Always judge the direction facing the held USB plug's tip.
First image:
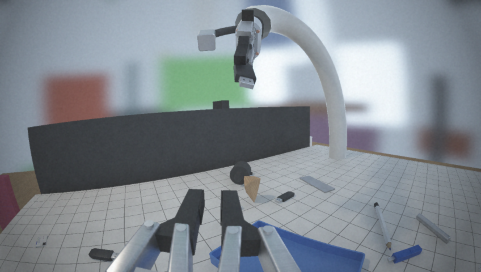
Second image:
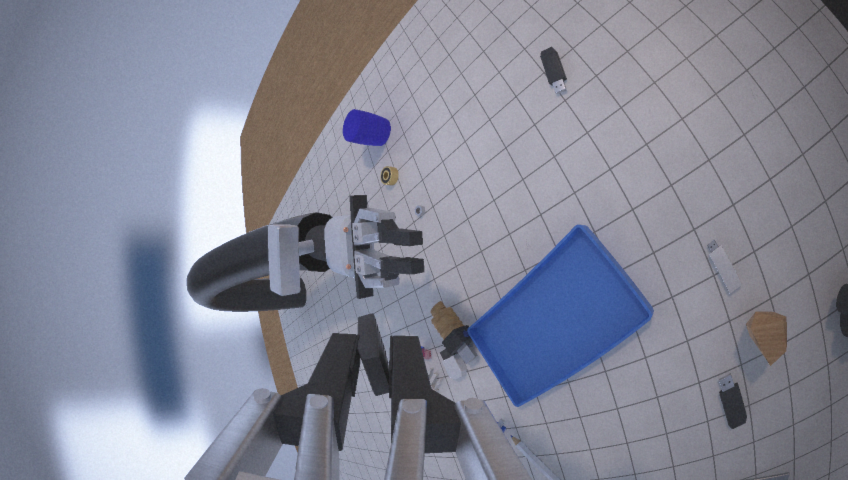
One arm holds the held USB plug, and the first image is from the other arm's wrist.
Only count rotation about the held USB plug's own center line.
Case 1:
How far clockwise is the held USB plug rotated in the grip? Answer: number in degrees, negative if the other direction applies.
16
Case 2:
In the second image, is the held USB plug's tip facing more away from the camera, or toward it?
Away
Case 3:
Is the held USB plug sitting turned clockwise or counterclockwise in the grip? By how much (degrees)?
Clockwise, 16°
